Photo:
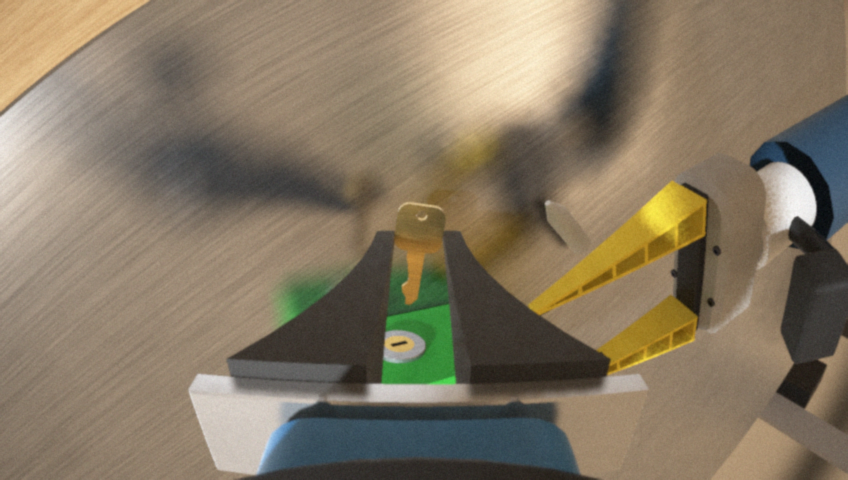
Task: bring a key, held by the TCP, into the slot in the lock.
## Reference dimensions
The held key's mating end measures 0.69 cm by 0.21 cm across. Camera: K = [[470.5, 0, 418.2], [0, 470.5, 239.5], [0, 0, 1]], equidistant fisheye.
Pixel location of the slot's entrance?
(399, 343)

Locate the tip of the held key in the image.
(407, 303)

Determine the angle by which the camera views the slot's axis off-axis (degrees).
57°

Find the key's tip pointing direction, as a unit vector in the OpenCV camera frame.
[-0.15, 0.94, 0.29]

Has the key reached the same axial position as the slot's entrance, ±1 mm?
no

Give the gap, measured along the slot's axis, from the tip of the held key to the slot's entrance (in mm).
19.5 mm

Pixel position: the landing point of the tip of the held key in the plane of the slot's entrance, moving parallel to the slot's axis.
(405, 343)

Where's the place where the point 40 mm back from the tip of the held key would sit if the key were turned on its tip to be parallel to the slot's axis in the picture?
(413, 208)

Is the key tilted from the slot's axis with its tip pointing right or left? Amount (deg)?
left, 5°

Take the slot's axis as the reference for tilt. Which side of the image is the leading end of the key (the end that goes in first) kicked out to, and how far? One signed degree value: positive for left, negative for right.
5°

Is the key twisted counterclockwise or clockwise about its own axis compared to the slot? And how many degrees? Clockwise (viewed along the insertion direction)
clockwise, 28°

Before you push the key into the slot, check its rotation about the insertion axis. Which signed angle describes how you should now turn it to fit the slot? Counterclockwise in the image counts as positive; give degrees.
+28°

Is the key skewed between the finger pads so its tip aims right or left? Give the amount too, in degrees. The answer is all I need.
left, 9°

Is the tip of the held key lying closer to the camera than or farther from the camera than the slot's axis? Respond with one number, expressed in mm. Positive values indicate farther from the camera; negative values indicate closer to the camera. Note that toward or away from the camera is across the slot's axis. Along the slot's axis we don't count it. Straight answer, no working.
0.7

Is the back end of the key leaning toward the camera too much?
No
